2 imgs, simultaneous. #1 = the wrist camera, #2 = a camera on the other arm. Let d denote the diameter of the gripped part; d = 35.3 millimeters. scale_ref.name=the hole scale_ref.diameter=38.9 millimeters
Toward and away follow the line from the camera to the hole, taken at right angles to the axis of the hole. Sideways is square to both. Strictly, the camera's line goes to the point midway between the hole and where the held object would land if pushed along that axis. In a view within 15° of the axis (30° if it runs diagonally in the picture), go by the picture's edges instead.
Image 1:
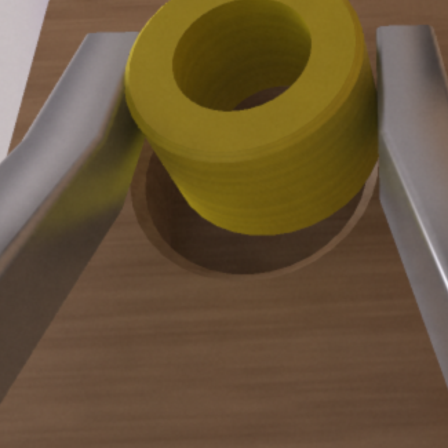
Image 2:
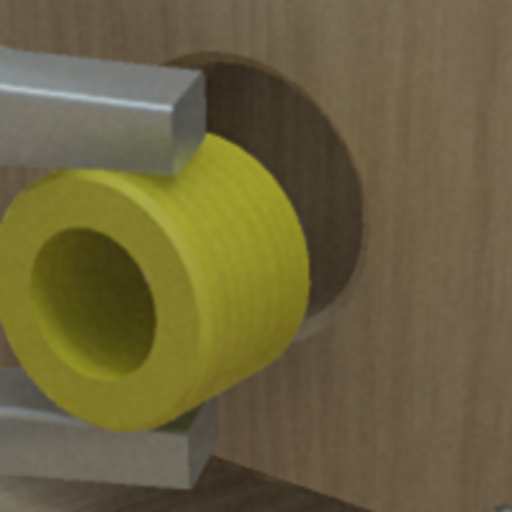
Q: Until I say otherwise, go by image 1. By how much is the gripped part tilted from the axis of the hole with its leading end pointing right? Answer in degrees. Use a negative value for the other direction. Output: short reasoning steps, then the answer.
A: Leading end at (277, 136)
20 mm back along its center line: (247, 65)
If it were straight, that would be at (256, 64)
The difference has a component of 9.2 px left
At about 6.9 px/mm, that's 9.2 / 6.9 = 1.3 mm
Its back end leans asin(1.3 / 20) = 4° that way, so its leading end points right
Final answer: 4
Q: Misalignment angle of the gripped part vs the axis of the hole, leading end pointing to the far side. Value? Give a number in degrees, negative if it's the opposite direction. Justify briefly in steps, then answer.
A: If it were straight, the gripped part would be seen about 33° from end-on
It's seen about 35° from end-on
Its back end leans 35 - 33 = 2° to the far side, so its leading end points to the near side
Final answer: -2
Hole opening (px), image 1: (254, 163)
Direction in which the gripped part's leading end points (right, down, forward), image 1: [0.12, 0.60, 0.79]
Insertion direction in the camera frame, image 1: [0.05, 0.60, 0.80]
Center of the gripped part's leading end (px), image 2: (196, 256)
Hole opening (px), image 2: (230, 202)
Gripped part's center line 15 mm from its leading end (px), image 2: (130, 286)
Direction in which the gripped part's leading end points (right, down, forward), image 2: [0.68, -0.27, 0.68]
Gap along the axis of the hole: 8.2 mm
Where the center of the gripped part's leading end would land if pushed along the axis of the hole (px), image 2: (230, 236)
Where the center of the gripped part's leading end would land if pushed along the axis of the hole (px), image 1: (284, 161)
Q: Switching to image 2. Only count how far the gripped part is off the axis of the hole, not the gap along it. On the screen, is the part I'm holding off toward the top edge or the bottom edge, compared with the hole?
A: bottom
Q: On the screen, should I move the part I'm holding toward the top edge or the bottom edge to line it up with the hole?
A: top
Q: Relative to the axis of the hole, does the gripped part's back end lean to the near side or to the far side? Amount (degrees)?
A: 3° to the near side
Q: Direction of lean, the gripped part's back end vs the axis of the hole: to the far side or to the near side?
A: Near side
